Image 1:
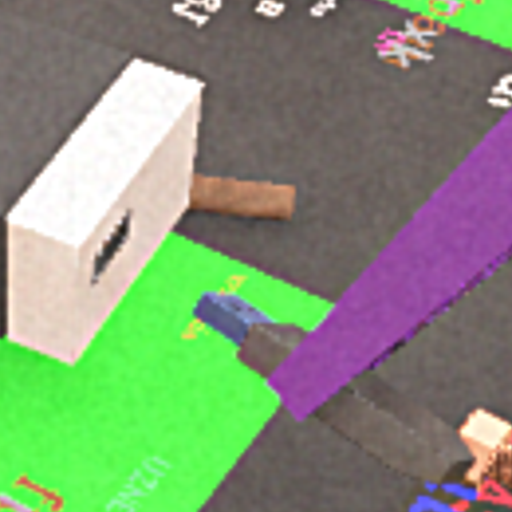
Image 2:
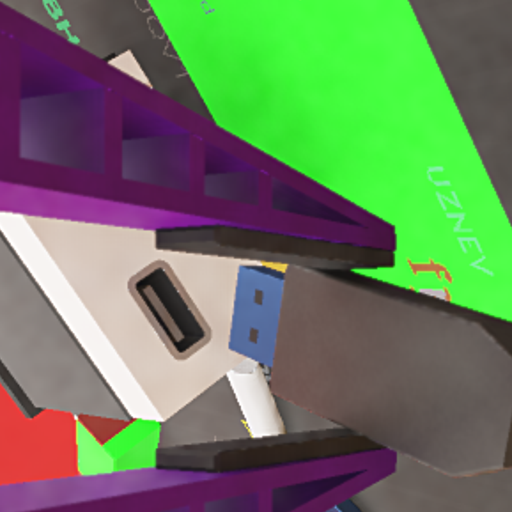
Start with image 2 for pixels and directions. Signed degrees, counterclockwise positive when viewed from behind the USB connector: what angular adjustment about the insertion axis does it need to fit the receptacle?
+35.0
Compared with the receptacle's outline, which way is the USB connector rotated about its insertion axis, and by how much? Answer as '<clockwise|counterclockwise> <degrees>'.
clockwise 35.0
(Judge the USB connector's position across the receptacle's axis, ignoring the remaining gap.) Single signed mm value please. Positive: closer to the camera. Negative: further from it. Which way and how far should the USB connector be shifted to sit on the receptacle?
2.8
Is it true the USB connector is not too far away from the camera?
No
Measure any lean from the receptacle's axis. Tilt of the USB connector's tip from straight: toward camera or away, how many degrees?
Toward, 8.7°
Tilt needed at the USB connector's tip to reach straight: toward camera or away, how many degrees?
Away, 8.7°
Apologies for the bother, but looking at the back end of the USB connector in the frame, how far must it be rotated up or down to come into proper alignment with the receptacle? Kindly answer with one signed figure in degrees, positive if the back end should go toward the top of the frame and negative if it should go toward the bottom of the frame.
+15.1°
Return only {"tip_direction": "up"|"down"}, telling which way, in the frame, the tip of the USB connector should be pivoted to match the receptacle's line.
{"tip_direction": "down"}
